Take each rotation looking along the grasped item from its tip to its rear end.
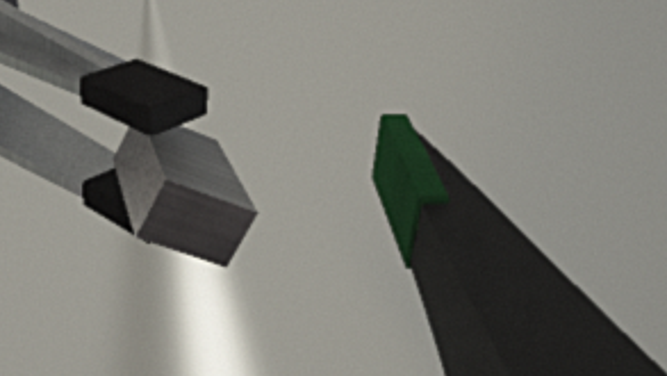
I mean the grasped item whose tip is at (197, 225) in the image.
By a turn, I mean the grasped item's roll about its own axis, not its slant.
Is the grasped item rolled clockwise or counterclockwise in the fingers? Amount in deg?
25° clockwise
